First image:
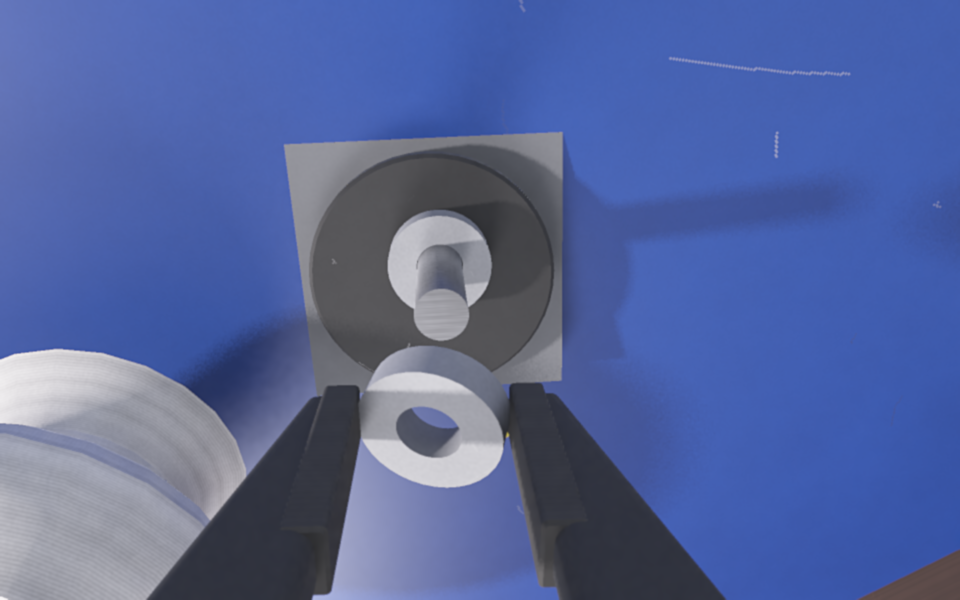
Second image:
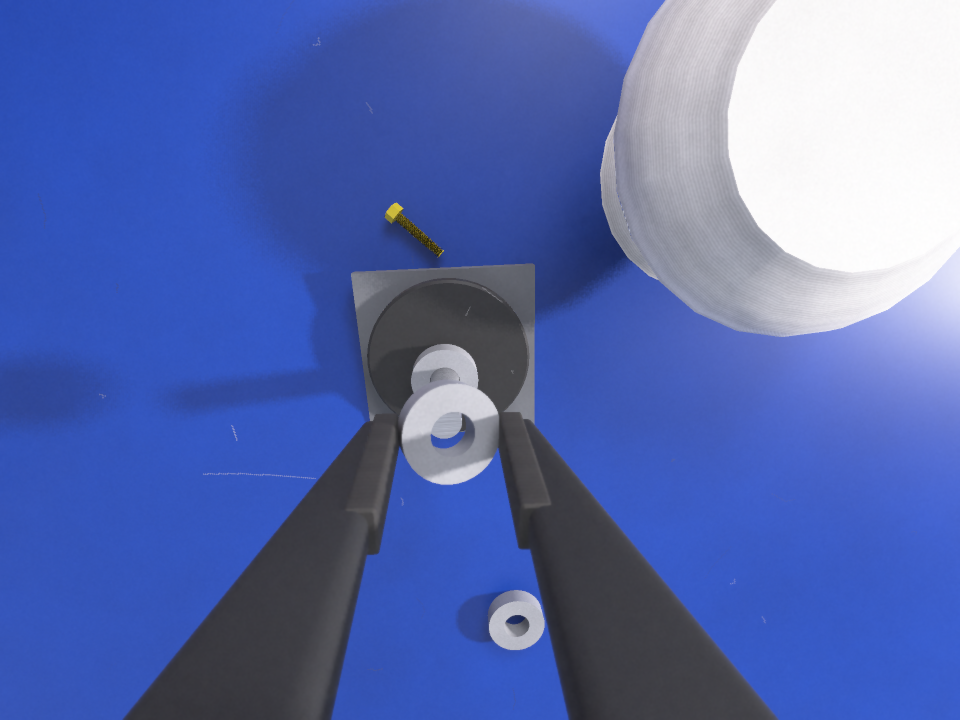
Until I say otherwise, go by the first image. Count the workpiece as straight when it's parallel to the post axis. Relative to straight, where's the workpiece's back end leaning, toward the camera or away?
It's leaning away from the camera.
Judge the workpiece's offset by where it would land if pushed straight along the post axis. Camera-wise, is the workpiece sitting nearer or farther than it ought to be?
farther
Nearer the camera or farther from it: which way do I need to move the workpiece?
Nearer the camera.
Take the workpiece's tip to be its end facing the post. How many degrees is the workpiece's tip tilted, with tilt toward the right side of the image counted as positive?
16°
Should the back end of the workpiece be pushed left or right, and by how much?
Right, 16°
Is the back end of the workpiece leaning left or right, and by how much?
Left, 16°
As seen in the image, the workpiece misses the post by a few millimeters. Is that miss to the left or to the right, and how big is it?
To the left, 0.7 mm
